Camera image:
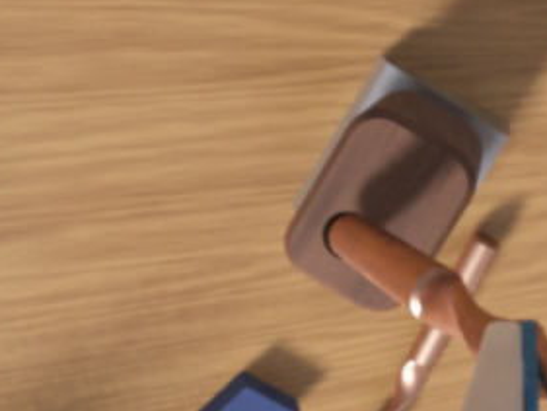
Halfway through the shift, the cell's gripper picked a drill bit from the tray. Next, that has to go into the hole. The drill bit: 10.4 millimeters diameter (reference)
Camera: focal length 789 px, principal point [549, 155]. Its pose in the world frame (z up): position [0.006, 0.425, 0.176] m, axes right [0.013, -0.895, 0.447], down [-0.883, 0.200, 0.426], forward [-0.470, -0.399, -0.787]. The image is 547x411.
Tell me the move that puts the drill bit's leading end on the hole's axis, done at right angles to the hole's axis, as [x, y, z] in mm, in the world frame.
[-1.3, 1.2, -0.1]
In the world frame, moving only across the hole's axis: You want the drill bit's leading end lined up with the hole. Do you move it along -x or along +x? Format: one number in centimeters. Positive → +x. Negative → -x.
-0.1
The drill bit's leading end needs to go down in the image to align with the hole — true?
Yes
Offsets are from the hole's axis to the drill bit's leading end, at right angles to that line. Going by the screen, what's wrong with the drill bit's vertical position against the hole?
It's high
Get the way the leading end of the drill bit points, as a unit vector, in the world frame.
[-0.27, 0.12, -0.95]
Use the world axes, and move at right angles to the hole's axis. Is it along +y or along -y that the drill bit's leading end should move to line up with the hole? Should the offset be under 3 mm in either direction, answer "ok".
ok
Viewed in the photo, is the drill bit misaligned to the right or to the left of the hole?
Right
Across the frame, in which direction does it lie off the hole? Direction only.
right
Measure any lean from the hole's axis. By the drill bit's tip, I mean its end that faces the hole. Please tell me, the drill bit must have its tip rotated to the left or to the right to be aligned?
To the right.
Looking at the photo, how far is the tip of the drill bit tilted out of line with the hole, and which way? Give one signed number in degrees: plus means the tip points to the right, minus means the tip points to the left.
-30°
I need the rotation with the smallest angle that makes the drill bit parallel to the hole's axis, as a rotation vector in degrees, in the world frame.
[-29, 2, 9]
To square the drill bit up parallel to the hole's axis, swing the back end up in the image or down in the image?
Down
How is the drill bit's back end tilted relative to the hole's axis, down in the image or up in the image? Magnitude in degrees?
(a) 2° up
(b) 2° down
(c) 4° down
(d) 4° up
a
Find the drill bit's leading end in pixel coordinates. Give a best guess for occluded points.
[350, 234]
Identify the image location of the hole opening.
[348, 236]
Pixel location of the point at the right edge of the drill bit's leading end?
[367, 232]
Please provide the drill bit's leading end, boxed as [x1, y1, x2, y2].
[332, 217, 367, 252]
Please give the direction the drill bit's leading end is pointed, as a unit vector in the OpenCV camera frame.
[-0.54, -0.14, 0.83]
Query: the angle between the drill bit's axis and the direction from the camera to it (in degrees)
23°
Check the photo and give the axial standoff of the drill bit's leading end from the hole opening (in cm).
0.3 cm
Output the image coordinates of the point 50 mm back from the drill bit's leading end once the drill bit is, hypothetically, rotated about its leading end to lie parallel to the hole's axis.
[287, 323]
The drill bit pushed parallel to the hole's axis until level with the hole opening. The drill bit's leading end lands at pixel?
[353, 230]
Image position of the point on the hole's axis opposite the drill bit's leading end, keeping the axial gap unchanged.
[345, 240]
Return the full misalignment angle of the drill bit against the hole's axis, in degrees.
30°
